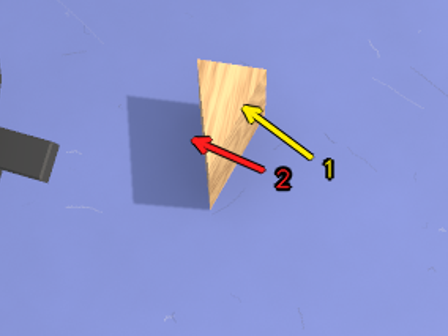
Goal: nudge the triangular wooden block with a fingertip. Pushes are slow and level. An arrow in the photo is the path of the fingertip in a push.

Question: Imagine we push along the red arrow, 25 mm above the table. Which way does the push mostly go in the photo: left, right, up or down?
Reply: left

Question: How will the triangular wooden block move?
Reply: It slides, and turns clockwise by about 45° (seen from above).
